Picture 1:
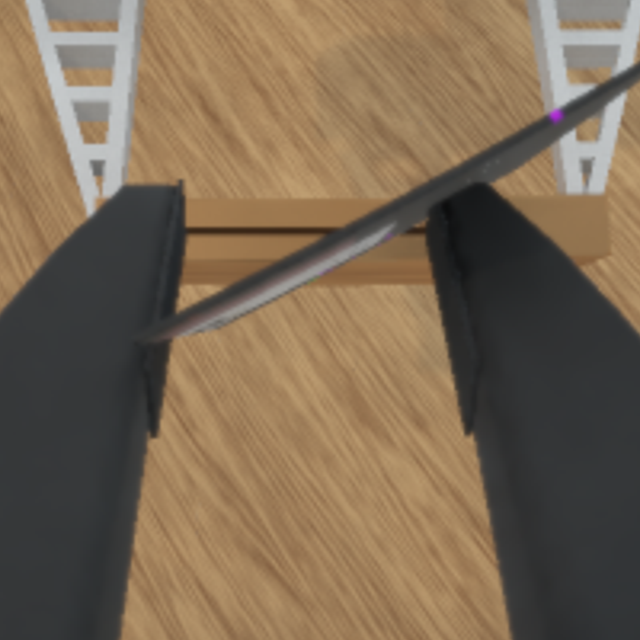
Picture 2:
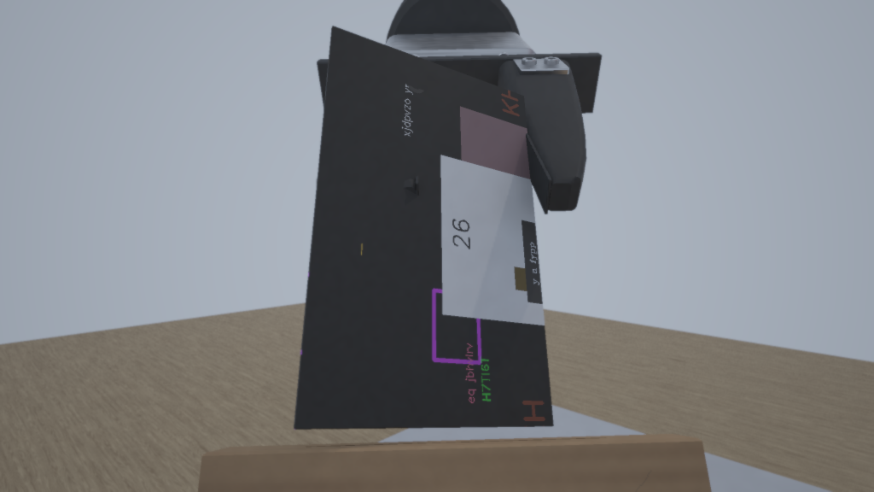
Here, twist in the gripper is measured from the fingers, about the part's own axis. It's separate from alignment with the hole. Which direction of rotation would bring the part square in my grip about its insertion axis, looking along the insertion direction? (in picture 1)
Clockwise
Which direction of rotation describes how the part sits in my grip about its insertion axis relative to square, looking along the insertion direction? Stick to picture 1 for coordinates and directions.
Counterclockwise
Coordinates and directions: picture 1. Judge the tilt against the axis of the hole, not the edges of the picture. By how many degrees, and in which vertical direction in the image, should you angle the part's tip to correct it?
3° down
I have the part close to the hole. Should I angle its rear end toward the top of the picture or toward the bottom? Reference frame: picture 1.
Top
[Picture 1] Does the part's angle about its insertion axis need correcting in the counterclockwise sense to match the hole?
No.
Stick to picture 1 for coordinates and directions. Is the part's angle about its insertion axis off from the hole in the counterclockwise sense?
Yes.
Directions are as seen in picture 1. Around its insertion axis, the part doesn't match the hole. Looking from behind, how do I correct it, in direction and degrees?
Clockwise by 28°
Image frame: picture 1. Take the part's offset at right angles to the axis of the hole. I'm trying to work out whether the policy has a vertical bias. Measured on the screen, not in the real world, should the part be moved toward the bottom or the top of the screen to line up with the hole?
Top
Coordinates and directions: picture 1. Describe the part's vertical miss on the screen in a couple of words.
Too far down
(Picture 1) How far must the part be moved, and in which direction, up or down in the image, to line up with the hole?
2.9 mm up
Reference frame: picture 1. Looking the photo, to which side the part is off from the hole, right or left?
Right
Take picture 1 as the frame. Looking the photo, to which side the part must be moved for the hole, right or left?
Left
